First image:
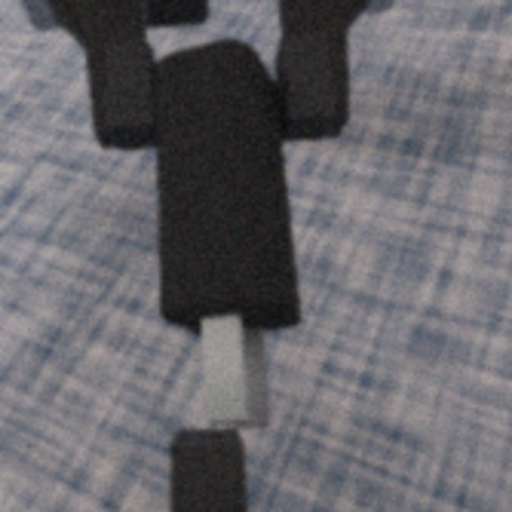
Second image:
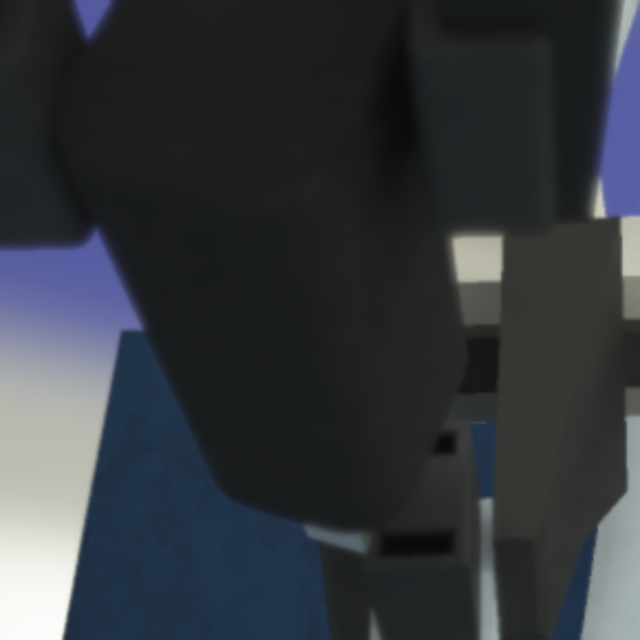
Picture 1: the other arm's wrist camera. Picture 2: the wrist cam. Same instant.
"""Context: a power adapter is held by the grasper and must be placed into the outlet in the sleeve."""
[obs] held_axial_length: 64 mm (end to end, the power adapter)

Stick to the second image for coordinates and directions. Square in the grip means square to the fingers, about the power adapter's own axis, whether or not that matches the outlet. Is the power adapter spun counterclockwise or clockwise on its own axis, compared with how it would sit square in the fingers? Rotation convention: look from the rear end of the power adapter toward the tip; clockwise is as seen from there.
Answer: Clockwise

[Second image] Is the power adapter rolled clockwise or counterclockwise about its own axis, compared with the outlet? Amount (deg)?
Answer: Clockwise, 20°

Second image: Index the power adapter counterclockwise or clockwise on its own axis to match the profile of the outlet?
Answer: Counterclockwise

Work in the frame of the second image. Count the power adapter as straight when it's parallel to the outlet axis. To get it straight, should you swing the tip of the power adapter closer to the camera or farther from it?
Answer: closer

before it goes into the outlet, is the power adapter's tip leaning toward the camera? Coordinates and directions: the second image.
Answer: no

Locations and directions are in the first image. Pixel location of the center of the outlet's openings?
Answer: [206, 434]

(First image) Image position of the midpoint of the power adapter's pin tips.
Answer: [241, 425]

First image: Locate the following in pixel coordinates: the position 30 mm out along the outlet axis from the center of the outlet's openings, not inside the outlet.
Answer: [199, 243]

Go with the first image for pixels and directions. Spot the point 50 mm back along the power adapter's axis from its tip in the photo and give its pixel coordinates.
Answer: [221, 139]

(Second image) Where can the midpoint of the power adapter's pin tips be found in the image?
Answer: [363, 487]

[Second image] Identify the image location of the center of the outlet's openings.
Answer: [417, 491]

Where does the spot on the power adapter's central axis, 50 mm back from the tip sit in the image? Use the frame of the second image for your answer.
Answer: [274, 176]

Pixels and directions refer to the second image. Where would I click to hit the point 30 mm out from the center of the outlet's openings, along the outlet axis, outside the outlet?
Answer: [380, 295]

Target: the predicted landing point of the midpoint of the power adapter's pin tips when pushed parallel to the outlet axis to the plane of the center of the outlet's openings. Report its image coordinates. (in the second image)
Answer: [364, 493]

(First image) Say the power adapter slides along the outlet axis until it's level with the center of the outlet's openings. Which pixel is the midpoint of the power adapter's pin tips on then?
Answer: [241, 433]
